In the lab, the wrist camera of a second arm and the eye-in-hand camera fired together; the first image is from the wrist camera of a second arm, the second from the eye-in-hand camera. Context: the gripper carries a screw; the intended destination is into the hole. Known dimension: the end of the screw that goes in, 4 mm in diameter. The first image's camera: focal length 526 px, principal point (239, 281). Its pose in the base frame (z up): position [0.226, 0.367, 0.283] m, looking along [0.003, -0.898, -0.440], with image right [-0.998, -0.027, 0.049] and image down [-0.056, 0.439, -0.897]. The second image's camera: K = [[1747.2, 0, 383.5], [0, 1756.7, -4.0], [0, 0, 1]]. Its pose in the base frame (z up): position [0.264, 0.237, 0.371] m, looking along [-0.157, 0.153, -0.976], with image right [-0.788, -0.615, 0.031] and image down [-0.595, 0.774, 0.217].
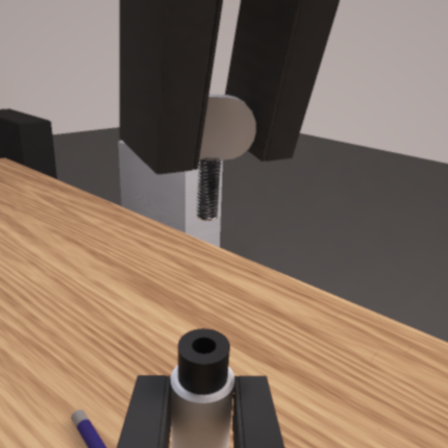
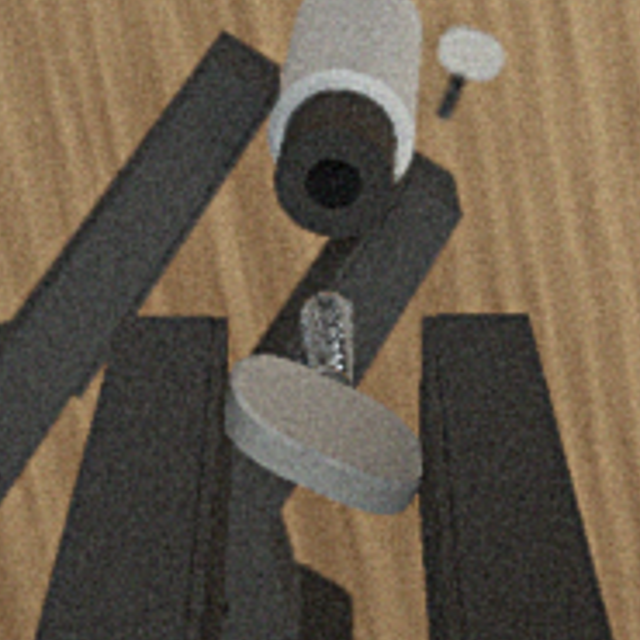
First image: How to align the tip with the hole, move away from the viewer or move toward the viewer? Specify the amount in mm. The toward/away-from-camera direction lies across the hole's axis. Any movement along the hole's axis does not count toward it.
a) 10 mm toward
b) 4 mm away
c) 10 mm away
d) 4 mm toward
d
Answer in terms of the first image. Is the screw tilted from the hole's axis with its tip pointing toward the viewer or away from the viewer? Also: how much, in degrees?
Toward, 5.0 deg
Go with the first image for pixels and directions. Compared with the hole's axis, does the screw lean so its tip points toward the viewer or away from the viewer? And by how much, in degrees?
Toward, 5.0 deg
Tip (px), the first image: (206, 216)
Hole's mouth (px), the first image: (204, 345)
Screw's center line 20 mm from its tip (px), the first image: (213, 102)
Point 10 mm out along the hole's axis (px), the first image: (205, 307)
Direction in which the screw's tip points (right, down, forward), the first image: [-0.08, 0.86, 0.50]
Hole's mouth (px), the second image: (333, 183)
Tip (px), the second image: (327, 315)
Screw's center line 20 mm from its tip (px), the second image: (322, 465)
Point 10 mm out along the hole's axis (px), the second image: (324, 238)
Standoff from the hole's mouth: 28 mm
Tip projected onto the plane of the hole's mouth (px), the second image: (352, 150)
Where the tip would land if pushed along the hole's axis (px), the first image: (202, 333)
